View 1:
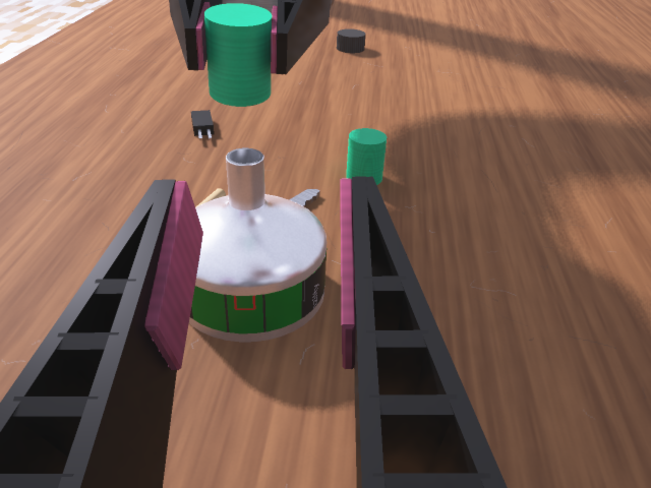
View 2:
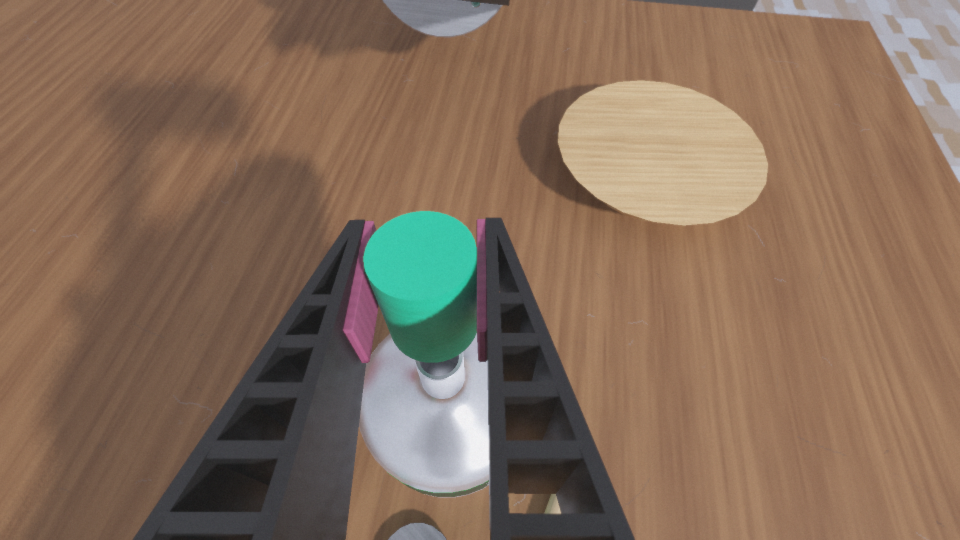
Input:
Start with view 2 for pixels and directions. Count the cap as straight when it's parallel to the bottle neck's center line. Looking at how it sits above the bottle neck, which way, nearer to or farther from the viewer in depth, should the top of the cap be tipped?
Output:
Toward the viewer
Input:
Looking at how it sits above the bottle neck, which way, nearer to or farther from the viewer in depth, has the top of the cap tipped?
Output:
Away from the viewer
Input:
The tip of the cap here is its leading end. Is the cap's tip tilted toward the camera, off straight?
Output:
Yes.
